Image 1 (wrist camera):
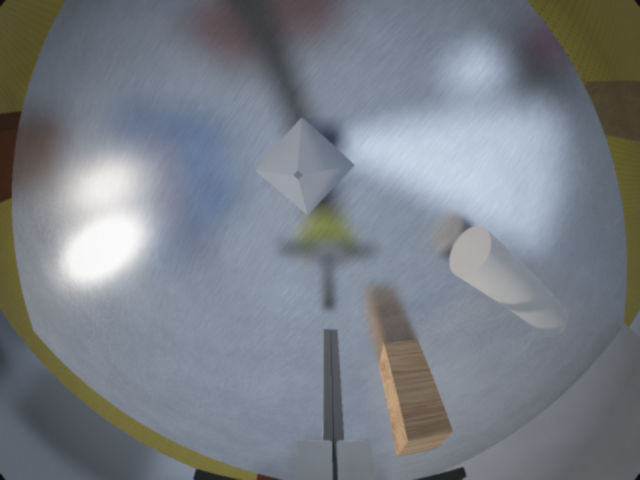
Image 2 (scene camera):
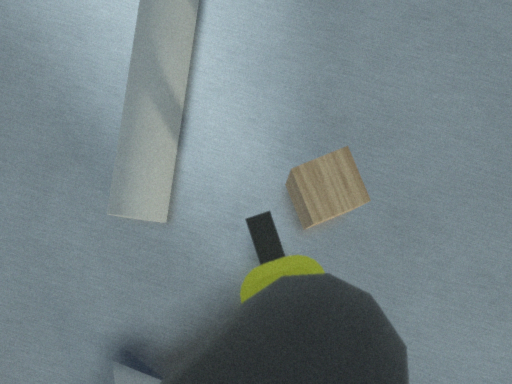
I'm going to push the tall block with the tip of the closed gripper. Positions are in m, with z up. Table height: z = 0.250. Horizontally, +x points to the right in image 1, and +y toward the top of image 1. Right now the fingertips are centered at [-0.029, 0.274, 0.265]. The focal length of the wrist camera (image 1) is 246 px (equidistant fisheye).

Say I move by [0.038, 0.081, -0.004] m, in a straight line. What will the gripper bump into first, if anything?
Nothing
